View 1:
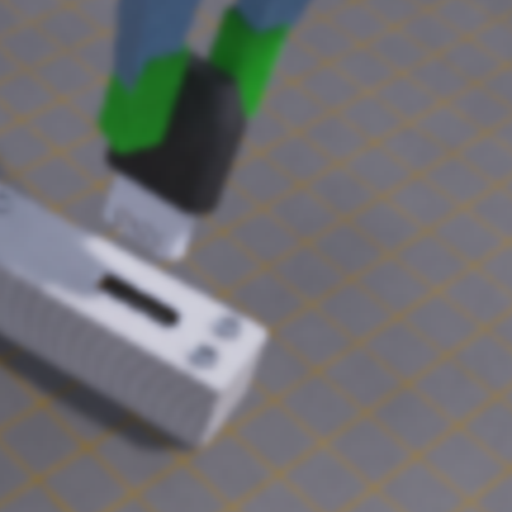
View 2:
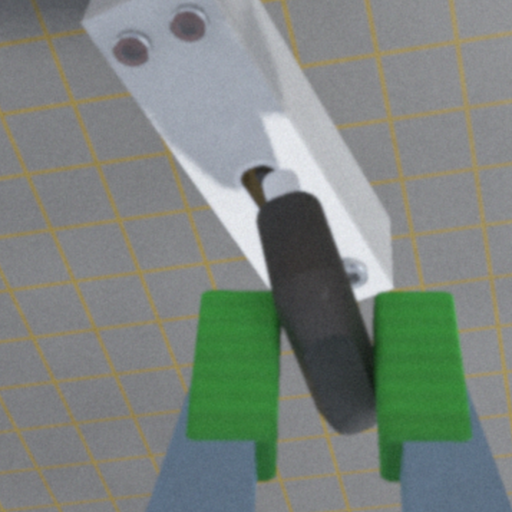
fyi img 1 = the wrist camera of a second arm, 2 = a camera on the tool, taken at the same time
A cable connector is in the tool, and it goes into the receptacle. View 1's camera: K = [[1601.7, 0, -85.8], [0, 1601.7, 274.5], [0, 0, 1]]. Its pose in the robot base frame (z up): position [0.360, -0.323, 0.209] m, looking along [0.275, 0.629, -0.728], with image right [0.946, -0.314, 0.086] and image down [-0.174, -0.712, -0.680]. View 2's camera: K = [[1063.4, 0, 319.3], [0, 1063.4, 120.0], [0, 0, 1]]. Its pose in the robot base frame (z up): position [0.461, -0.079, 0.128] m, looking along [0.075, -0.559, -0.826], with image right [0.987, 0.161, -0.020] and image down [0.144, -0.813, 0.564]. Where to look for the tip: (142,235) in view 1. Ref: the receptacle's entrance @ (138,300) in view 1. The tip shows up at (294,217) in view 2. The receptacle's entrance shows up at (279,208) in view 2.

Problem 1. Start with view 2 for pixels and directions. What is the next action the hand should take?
Tilt the cable connector's back end 10 deg left and 8 deg away from the camera, pivoting on its tip. Twist it 10 deg counterclockwise, as seen from its back end. Move the cable connector 2.0 mm left and 6.0 mm away from the camera. Then guide it straight in.
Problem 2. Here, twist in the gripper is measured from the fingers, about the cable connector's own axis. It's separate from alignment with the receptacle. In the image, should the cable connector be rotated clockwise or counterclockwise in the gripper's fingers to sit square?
clockwise
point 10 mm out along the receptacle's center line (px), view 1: (150,258)
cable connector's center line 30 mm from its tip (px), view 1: (195,76)
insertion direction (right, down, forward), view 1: [-0.09, 0.68, 0.73]
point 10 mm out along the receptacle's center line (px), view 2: (275,257)
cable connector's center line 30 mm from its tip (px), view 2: (339,372)
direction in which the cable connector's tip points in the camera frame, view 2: [-0.17, -0.45, 0.88]
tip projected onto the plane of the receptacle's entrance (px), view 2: (297,174)
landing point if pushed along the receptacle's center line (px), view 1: (132,272)
